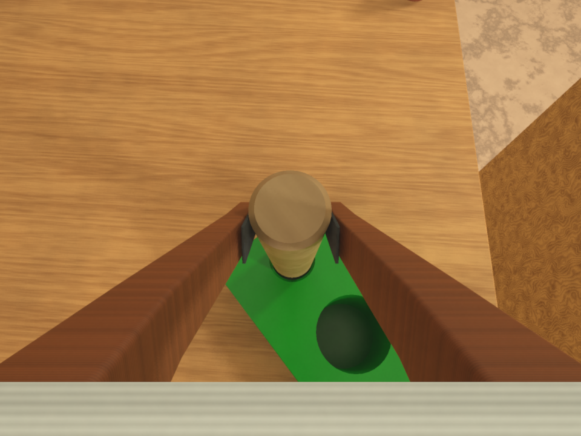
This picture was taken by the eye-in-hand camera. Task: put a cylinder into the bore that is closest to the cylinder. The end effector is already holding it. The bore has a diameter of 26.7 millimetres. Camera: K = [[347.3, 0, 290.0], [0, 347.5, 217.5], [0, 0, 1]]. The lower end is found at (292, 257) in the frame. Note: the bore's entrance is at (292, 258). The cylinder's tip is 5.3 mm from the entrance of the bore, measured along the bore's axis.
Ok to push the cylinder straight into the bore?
No. Swing the cylinder's back end 6 degrees toward the top of the picture, pivoting on its lower end. Then guide it straight in.

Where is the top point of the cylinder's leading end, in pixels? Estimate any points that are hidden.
(292, 240)

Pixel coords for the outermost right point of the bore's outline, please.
(312, 258)

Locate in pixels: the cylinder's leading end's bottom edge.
(292, 274)

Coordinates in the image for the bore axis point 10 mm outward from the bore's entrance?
(292, 255)

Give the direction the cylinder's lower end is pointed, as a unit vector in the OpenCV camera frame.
[0.01, 0.24, 0.97]

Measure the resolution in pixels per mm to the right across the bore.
1.6

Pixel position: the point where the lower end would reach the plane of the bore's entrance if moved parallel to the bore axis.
(292, 259)

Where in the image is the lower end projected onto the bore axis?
(292, 256)
